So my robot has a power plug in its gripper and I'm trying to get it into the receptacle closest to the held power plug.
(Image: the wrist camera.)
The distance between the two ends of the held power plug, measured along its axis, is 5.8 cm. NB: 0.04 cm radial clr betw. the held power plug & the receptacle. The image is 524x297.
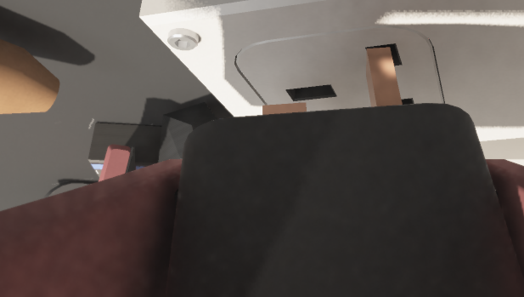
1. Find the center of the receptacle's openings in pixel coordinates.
[347, 89]
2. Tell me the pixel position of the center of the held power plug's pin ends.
[325, 106]
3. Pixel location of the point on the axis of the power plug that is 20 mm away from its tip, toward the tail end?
[333, 195]
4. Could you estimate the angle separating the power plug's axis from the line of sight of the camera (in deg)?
47
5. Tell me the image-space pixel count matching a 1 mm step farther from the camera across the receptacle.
2.3
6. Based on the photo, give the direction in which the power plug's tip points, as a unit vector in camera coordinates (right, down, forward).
[-0.09, -0.71, 0.70]
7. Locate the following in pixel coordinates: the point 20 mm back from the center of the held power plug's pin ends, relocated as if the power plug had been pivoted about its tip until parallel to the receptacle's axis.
[323, 211]
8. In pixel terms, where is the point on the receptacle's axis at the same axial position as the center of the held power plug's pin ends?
[347, 120]
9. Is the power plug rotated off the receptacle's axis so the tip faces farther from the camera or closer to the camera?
farther
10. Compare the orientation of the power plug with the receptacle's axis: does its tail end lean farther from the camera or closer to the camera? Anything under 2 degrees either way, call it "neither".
closer
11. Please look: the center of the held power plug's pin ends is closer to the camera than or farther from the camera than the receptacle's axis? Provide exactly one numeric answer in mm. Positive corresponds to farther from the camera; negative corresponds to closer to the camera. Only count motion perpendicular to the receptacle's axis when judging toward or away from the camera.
-6
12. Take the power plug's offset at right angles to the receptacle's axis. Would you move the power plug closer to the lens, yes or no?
No
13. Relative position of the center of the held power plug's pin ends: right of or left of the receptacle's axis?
left
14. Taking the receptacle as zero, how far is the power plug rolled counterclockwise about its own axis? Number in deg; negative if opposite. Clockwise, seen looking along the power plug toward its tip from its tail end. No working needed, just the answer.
-14
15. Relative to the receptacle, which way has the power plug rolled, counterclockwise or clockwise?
clockwise
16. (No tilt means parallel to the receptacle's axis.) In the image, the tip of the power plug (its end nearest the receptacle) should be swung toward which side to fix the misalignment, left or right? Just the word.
right
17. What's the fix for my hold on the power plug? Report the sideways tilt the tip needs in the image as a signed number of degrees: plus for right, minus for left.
5°
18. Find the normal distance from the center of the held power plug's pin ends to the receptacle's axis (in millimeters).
8
